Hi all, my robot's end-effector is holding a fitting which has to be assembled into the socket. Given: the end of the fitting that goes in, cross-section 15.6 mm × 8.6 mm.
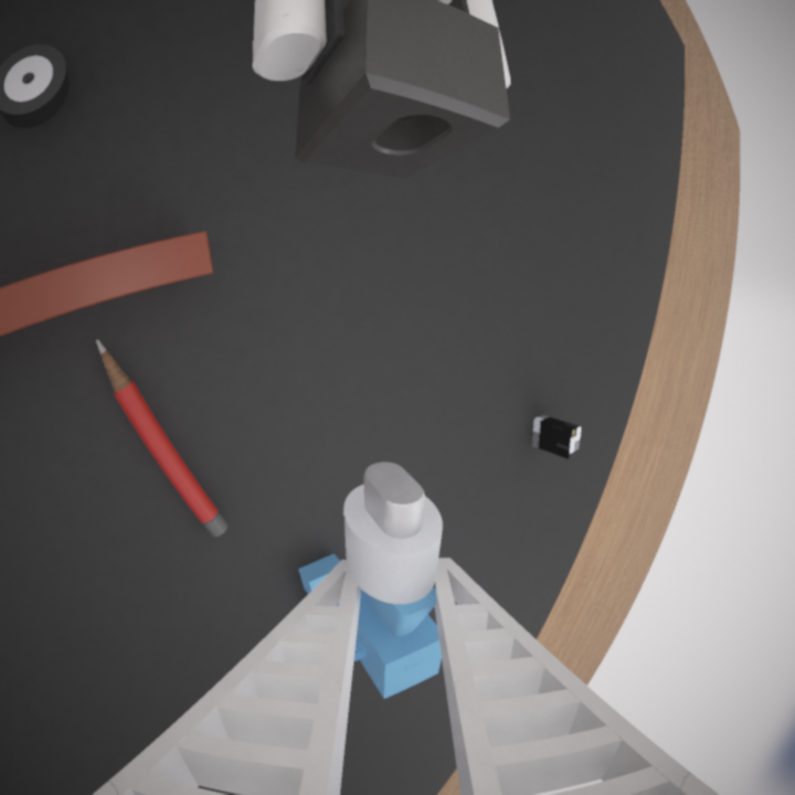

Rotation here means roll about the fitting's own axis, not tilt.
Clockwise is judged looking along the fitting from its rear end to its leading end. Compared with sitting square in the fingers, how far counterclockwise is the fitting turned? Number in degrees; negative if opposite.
-29
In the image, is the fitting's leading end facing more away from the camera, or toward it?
toward
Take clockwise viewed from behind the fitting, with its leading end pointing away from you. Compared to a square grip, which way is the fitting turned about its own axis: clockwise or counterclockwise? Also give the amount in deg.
clockwise, 29°
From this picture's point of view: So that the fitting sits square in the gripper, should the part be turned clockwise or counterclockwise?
clockwise
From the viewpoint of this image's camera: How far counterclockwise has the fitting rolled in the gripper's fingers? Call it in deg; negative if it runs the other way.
+29
